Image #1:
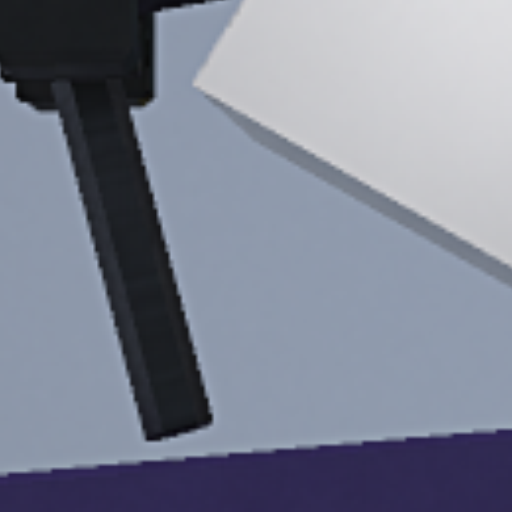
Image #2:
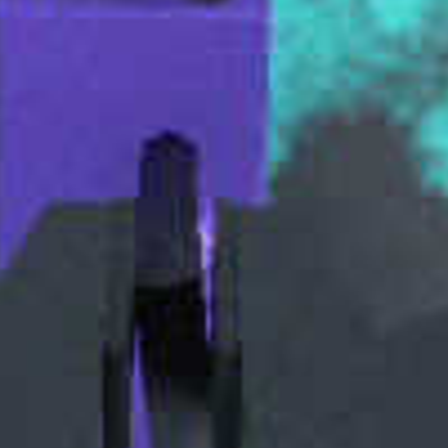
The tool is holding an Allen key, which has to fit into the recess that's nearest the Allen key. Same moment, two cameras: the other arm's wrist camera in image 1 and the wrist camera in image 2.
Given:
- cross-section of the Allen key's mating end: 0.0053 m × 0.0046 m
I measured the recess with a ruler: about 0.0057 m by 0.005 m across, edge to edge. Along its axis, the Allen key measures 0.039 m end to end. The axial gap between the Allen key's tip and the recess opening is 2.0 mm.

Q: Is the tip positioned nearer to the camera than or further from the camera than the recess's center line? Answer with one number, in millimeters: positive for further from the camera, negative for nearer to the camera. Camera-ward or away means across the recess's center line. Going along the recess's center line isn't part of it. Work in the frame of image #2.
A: -0.1
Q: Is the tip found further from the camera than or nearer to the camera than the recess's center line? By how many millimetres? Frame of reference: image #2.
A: nearer, 0.1 mm
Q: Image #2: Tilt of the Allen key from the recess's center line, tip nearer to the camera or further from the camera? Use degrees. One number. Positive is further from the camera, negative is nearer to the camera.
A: 11
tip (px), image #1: (180, 433)
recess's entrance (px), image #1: (183, 459)
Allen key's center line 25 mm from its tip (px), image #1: (98, 127)
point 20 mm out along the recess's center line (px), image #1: (170, 204)
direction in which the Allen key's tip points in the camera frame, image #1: [0.28, 0.95, -0.09]
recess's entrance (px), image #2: (168, 159)
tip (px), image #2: (167, 168)
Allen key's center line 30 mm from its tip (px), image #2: (169, 282)
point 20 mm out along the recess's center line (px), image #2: (165, 277)
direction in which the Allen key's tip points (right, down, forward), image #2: [0.02, -0.11, 0.99]
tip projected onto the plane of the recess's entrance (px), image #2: (168, 158)
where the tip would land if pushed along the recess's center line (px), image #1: (181, 459)
